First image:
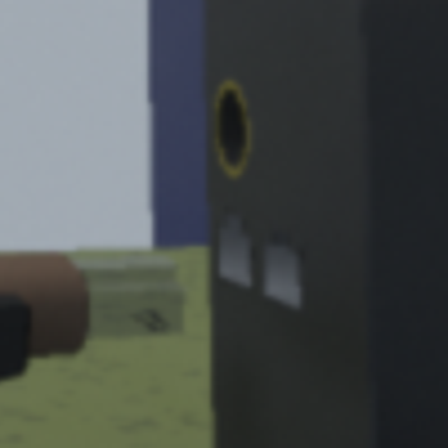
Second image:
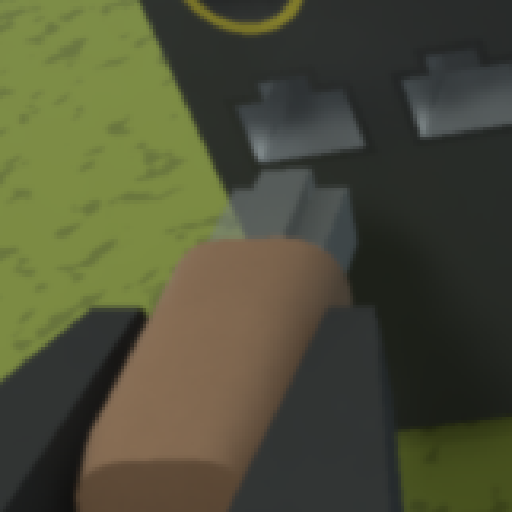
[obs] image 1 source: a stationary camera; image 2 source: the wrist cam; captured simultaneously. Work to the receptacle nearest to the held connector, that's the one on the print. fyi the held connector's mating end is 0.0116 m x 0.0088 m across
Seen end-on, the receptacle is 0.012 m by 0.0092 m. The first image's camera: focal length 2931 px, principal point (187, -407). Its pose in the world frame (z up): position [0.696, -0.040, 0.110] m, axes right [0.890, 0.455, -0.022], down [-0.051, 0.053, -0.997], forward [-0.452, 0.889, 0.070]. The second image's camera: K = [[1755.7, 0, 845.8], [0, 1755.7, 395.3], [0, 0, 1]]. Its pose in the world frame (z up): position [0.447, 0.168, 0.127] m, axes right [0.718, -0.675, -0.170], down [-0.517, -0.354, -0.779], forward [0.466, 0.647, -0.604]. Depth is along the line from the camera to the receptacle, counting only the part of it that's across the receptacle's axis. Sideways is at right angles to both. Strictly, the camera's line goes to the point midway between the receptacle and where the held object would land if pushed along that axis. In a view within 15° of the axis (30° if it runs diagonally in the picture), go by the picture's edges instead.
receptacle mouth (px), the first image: (234, 256)
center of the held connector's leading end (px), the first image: (169, 297)
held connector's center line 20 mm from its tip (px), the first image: (36, 304)
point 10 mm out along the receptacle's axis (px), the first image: (168, 261)
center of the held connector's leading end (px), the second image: (296, 214)
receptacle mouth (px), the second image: (300, 126)
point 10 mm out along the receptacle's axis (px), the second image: (277, 174)
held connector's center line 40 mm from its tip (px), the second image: (201, 442)
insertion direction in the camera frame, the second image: [0.00, -0.61, 0.79]
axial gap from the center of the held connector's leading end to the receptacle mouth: 0.0101 m
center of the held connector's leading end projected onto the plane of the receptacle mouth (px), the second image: (319, 166)
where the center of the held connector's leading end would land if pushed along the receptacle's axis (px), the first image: (236, 292)

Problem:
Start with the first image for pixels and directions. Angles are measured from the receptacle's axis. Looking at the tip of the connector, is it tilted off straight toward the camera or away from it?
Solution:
Away

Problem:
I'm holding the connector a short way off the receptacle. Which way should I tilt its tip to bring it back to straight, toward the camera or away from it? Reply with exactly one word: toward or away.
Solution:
toward

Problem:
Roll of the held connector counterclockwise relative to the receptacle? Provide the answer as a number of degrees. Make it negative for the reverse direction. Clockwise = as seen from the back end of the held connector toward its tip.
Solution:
-10

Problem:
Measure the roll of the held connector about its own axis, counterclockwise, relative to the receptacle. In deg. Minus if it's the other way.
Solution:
-10
